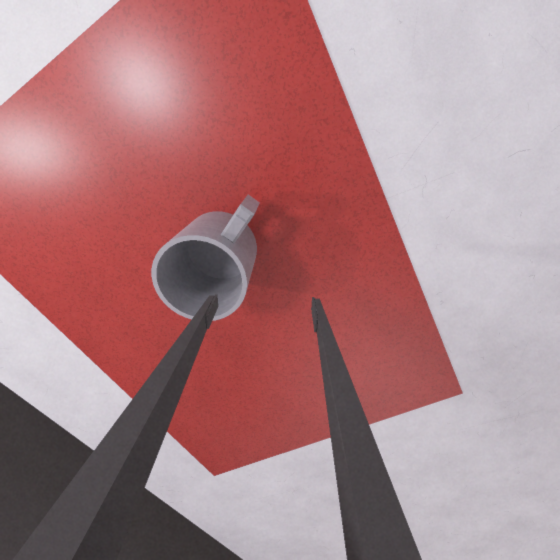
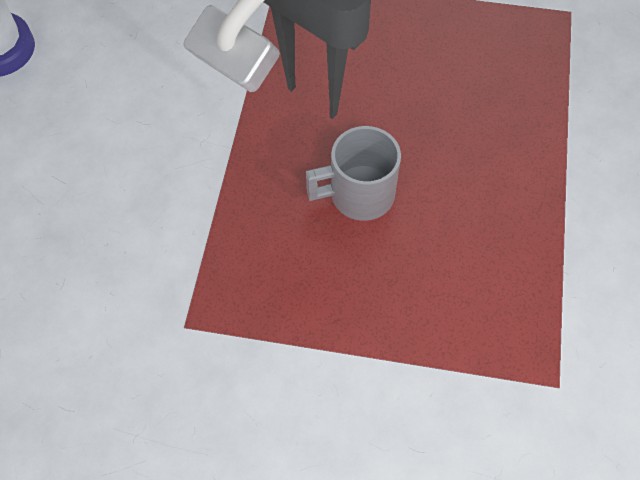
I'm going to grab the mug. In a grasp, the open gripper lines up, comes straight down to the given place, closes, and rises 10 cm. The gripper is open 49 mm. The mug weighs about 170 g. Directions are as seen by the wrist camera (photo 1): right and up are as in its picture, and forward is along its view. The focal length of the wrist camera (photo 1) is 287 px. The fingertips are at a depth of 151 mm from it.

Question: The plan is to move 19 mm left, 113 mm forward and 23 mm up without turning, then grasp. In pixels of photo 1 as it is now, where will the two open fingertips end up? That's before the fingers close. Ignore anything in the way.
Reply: [223, 266] and [277, 268]

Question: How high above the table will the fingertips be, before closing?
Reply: 29 mm

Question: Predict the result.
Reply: It's held firmly, and lifts cleanly.

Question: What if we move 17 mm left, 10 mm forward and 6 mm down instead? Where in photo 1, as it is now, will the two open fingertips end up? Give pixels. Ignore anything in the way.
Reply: [191, 310] and [278, 313]

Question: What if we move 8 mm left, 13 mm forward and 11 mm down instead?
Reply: [209, 317] and [295, 319]

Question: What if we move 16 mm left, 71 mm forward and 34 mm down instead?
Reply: [217, 338] and [280, 339]

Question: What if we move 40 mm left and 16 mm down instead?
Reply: [141, 330] and [234, 333]

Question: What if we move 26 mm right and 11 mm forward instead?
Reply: [268, 299] and [355, 301]

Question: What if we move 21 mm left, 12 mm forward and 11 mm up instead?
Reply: [185, 280] and [271, 282]

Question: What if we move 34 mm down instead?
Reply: [218, 365] and [311, 368]

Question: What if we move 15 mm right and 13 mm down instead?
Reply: [245, 325] and [339, 328]
